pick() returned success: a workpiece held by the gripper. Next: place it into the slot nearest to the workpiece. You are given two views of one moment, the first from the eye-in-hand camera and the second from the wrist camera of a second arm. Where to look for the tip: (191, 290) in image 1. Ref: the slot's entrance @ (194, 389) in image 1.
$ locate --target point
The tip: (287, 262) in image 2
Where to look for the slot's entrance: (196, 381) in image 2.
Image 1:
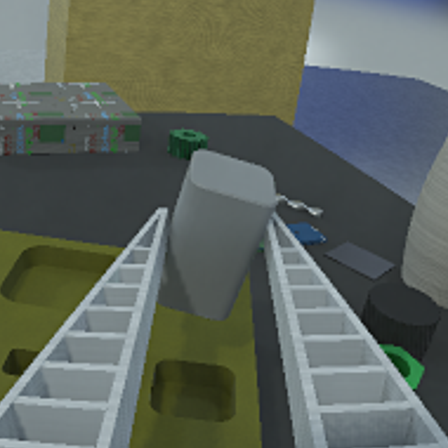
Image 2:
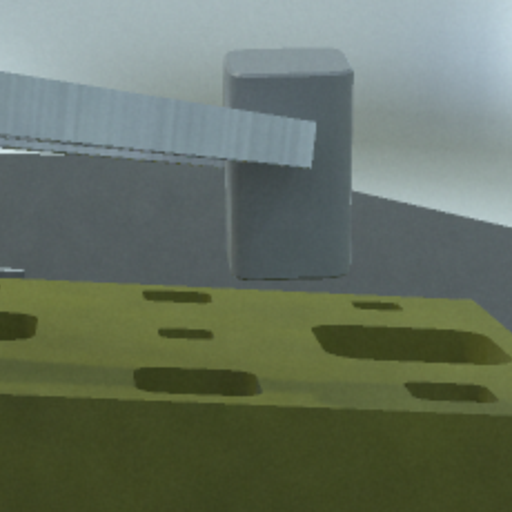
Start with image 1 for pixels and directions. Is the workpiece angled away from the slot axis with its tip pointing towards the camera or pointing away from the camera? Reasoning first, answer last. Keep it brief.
Tip at (191, 290)
30 mm back along its center line: (226, 197)
If it were straight, that would be at (206, 189)
The difference has a component of 3.3 px towards the camera
At about 1.53 px/mm, that's 3.3 / 1.53 = 2.2 mm
Its tail end leans asin(2.2 / 30) = 4° that way, so its tip points away from the camera
Final answer: away

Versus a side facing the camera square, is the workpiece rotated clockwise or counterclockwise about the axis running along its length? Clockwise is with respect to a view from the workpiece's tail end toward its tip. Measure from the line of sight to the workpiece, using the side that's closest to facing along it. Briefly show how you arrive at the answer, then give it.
Across its tip, its midline runs from (155, 280) to (227, 299)
Square to the camera, that would run from (157, 277) to (226, 302)
So it's rolled about 9° counterclockwise
Final answer: counterclockwise

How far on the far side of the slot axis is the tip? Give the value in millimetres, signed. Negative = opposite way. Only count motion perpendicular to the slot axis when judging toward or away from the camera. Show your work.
Image 1: tip at (191, 290), slot at (194, 389)
Image 2: tip at (287, 262), slot at (196, 381)
Let g be the gap along the axis, d the offset away from image 1's camera, and s the offset to the right in image 1
s ≈ -4.9 mm
In image 1 it looks 26.5 mm out along the axis: 0.74 g + 0.67 d + 0.01 s = 26.5
In image 2 it looks 15.3 mm across the axis (right is positive): 1.0 d + 0.01 s = 15.3
Solving: g = 22.0 mm, d = 15.3 mm
Final answer: 15.3

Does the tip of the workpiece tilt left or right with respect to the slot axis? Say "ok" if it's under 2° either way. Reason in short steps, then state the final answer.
Tip at (191, 290)
30 mm back along its center line: (226, 197)
If it were straight, that would be at (206, 189)
The difference has a component of 20.4 px right
At about 4.03 px/mm, that's 20.4 / 4.03 = 5.1 mm
Its tail end leans asin(5.1 / 30) = 10° that way, so its tip points left
Final answer: left

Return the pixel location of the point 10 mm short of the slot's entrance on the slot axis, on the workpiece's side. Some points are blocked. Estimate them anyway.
(198, 361)

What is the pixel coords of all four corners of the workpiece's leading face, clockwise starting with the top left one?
(160, 259), (227, 278), (226, 323), (151, 303)

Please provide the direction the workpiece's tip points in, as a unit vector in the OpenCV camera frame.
[-0.28, 0.83, 0.48]

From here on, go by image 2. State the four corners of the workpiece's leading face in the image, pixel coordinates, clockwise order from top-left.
(227, 247), (336, 243), (349, 277), (235, 281)

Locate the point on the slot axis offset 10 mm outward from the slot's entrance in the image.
(199, 327)

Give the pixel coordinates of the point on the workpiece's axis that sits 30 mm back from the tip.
(287, 97)

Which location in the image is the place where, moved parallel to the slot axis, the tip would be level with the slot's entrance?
(279, 380)

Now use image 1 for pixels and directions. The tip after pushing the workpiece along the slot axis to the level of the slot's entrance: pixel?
(182, 351)
